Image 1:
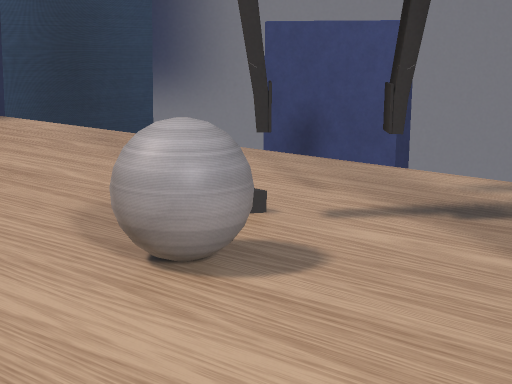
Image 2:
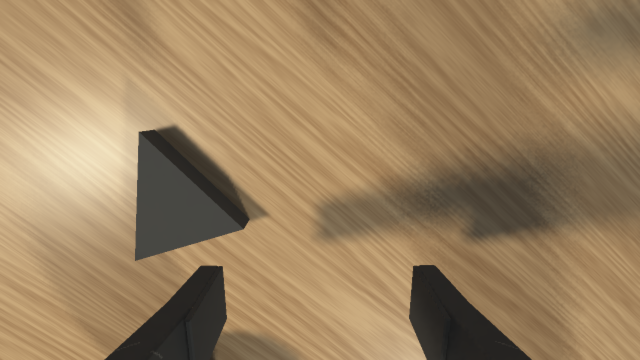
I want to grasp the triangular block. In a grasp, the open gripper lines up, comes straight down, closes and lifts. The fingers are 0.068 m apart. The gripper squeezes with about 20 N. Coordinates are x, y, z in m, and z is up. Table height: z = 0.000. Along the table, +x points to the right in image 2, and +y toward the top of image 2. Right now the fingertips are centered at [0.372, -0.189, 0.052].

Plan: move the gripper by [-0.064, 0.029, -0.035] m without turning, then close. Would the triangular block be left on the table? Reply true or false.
true
